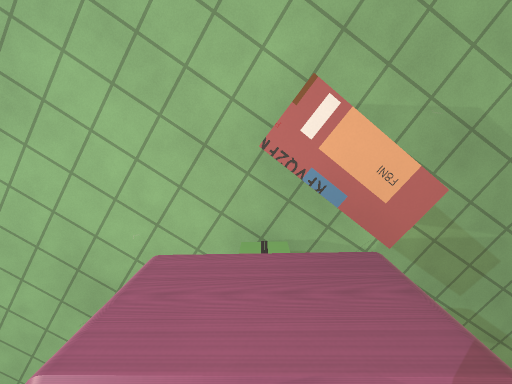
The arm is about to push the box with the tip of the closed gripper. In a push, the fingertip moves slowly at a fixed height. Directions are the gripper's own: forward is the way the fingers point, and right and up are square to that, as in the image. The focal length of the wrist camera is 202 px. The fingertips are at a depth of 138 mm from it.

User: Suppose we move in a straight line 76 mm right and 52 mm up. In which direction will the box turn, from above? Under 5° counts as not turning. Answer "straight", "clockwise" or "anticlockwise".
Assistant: anticlockwise
